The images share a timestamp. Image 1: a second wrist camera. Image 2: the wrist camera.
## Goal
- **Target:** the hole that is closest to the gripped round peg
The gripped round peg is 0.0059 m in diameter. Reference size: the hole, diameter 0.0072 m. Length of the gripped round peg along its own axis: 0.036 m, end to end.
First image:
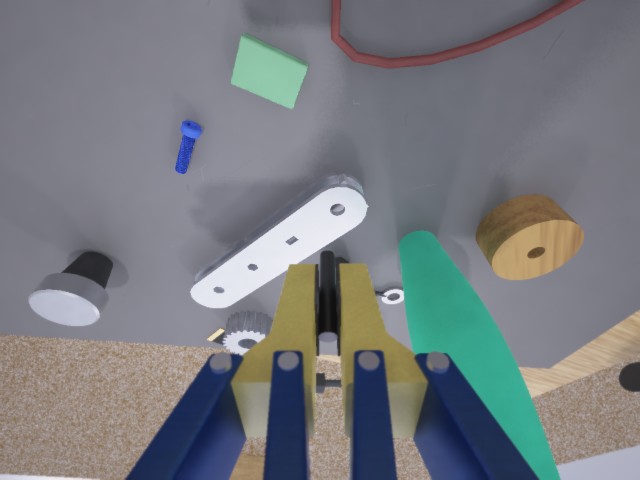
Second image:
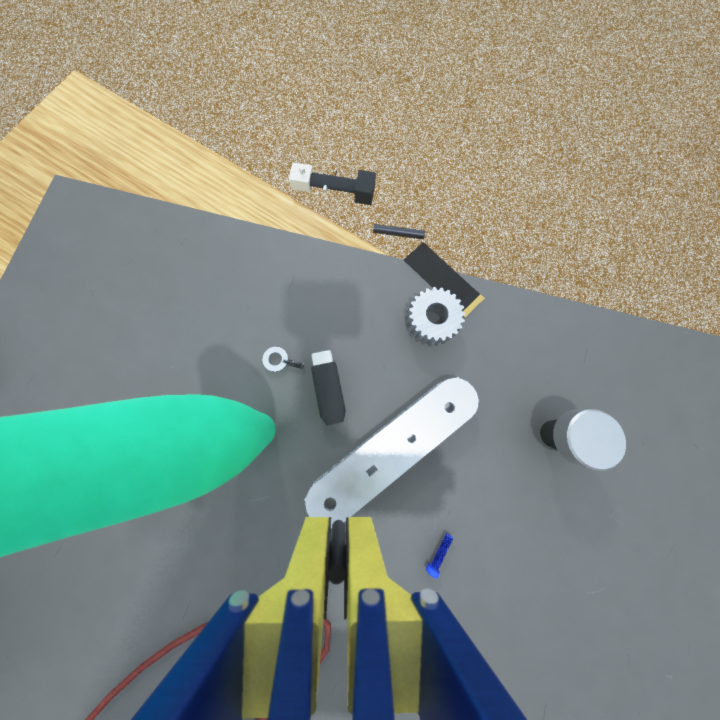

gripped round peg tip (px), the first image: (327, 255)
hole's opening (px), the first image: (337, 209)
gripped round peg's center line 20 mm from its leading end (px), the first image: (327, 295)
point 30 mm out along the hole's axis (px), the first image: (343, 255)
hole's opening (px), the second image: (330, 504)
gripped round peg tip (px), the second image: (338, 526)
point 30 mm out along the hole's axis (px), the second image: (324, 526)
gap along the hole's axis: 29.9 mm
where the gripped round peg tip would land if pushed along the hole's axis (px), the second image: (341, 504)
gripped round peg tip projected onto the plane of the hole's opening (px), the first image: (323, 210)
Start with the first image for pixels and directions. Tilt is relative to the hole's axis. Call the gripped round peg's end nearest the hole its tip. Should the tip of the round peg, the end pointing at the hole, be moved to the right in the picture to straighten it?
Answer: No
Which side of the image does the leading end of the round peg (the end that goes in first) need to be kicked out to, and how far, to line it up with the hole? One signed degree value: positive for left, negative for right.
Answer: 3°
